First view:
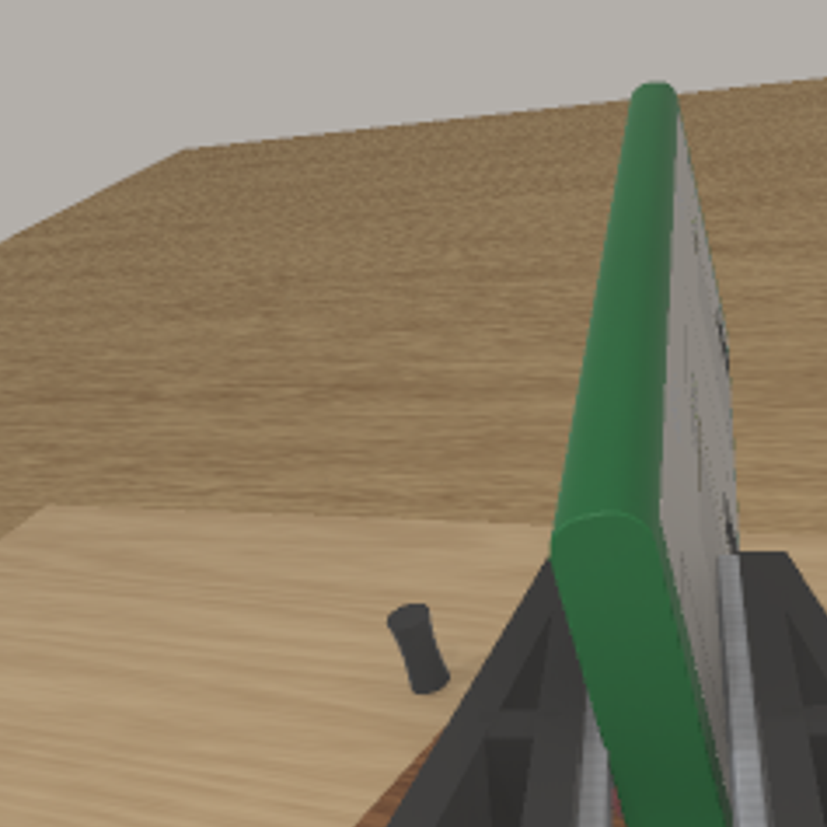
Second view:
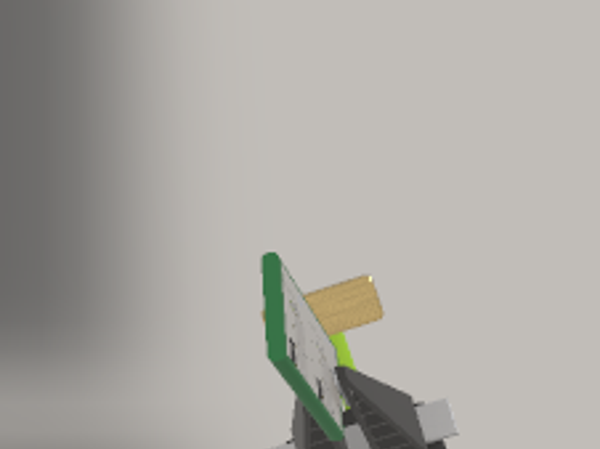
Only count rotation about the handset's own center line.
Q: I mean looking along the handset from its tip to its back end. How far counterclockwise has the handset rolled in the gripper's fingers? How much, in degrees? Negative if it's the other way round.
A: -11

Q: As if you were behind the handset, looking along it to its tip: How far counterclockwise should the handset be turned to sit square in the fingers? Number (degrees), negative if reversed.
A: -11
